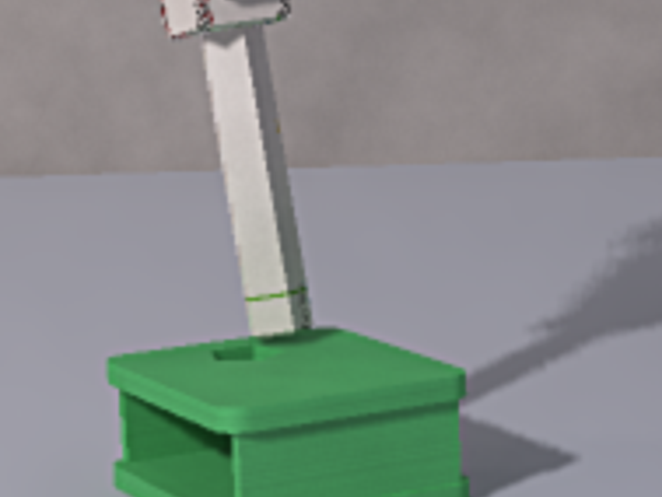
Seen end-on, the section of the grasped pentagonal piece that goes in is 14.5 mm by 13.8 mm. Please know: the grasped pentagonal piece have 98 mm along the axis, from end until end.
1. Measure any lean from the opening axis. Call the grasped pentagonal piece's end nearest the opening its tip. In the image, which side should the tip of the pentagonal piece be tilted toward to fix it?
Left
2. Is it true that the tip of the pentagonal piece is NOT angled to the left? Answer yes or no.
yes
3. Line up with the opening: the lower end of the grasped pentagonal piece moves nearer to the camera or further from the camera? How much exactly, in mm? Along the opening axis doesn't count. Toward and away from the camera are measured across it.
Hard to tell from this view: probably between 15 mm nearer and 2 mm further. A closer look or another angle would help.
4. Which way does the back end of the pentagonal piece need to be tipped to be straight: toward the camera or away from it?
The back end needs to be tipped toward the camera.
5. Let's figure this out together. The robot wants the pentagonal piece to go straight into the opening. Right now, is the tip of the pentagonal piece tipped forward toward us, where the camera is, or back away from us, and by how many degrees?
Forward toward us, 7 degrees.
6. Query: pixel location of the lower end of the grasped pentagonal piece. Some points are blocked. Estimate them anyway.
(280, 333)
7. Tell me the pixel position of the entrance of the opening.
(245, 353)
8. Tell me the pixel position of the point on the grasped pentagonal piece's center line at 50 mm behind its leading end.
(242, 111)
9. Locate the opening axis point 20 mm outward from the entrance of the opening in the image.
(241, 263)
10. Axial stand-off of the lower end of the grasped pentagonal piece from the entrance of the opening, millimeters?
2 mm
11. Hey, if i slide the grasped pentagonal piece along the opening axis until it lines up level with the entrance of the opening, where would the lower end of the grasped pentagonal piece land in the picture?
(281, 343)
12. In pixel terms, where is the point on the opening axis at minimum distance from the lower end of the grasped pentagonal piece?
(245, 343)
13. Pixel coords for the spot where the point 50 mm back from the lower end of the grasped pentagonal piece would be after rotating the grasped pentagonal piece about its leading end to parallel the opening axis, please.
(269, 110)
